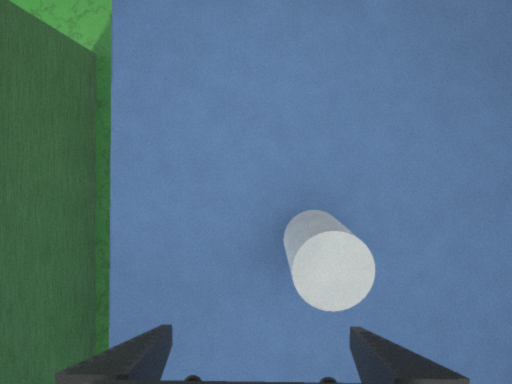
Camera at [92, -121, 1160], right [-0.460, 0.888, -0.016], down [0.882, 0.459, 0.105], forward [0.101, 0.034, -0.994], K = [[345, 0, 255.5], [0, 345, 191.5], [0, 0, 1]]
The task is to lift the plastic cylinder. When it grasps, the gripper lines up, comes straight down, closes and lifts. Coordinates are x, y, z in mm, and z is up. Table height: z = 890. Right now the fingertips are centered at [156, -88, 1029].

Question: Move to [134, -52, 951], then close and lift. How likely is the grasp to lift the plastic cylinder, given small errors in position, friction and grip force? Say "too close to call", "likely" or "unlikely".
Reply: likely
